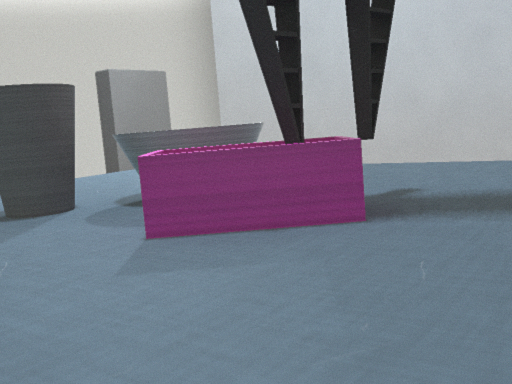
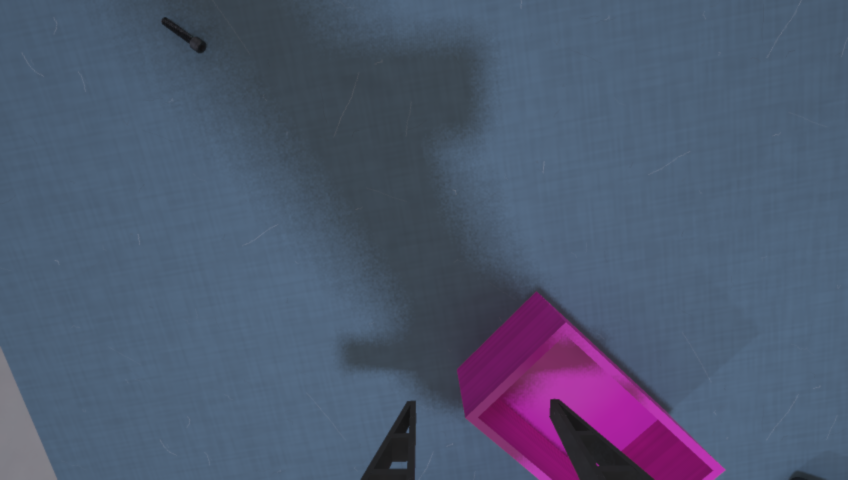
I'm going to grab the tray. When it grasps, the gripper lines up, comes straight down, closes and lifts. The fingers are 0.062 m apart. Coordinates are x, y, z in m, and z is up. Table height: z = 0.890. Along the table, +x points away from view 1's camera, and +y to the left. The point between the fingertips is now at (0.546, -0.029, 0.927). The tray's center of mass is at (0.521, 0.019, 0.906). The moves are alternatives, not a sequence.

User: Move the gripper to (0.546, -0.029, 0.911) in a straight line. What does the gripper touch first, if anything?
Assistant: Nothing

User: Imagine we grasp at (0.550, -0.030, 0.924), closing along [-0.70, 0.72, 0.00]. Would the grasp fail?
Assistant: No

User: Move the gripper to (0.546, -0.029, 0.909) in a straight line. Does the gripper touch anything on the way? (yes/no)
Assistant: no

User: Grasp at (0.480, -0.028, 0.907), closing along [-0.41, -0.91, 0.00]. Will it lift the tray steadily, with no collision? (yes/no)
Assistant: no

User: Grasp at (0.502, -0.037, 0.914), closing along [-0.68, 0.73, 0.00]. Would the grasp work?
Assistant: No

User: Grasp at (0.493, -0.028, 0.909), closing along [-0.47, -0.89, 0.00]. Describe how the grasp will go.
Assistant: It's held firmly, and lifts cleanly.

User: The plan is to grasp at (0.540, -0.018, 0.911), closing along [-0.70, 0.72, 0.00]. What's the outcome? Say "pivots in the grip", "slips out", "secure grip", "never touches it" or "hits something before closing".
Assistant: secure grip

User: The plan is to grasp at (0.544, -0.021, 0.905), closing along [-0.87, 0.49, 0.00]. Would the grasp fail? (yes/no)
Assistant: no

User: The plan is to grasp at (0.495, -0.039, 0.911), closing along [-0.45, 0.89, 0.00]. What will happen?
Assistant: It slips out as the fingers close.

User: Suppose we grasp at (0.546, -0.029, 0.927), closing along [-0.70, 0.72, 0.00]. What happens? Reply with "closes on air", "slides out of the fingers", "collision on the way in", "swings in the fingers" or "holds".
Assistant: holds

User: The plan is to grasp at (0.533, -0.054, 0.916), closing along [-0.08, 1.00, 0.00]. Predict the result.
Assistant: It's held firmly, and lifts cleanly.
